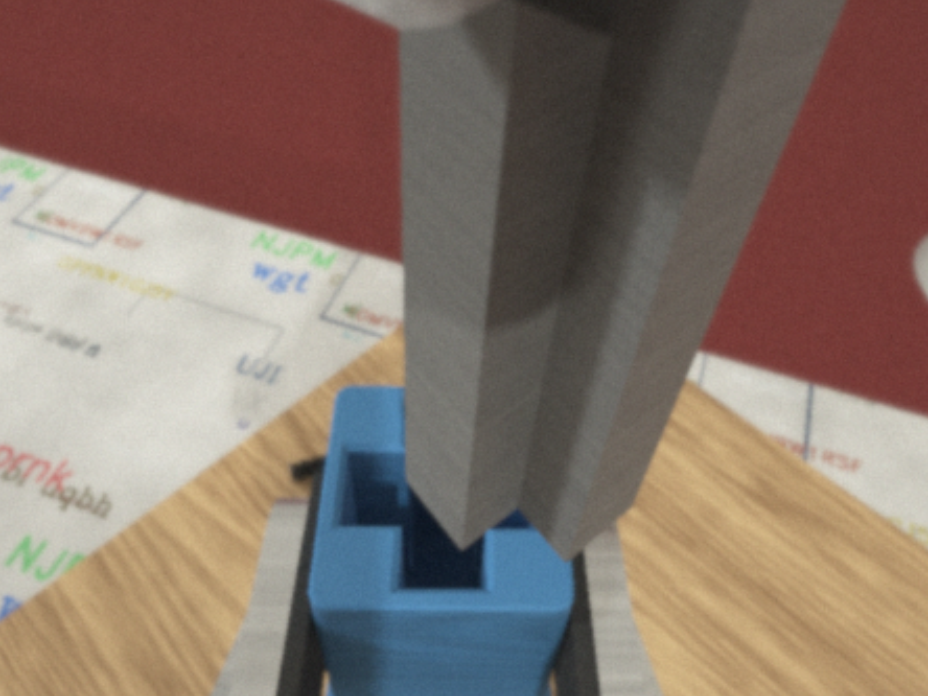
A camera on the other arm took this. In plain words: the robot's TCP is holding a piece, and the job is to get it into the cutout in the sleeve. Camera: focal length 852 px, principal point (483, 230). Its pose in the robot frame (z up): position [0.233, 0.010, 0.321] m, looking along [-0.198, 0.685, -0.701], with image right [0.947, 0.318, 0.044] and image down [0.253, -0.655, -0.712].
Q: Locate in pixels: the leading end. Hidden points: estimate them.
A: (520, 454)
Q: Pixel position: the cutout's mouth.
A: (444, 485)
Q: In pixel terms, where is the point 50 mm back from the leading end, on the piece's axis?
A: (588, 94)
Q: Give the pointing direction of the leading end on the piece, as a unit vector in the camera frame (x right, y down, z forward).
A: [-0.06, 0.68, 0.73]
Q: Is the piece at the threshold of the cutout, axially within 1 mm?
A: No
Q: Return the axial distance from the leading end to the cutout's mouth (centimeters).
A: 1.25 cm
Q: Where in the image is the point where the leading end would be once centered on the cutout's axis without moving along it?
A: (446, 429)
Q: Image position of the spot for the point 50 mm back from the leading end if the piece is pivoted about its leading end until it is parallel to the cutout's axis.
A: (574, 71)
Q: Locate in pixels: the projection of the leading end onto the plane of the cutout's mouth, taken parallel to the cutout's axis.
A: (513, 510)
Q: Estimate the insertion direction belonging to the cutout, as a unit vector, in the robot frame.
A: [0.00, -0.01, -1.00]
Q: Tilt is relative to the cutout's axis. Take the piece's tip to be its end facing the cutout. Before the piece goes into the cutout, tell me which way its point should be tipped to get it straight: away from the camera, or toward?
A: Toward
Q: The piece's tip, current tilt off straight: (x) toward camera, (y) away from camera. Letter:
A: y
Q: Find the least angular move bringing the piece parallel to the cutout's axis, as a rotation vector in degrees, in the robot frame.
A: [-3, -2, 0]
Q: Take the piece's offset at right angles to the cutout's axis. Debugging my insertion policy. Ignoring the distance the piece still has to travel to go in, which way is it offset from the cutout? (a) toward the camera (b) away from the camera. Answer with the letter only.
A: a
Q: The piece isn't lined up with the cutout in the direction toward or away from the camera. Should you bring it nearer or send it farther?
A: Farther
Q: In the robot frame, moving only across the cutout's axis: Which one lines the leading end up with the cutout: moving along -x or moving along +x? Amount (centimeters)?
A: -x, 0.89 cm
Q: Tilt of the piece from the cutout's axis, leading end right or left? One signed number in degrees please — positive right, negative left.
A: -1
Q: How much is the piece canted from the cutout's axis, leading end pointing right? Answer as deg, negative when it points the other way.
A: -1
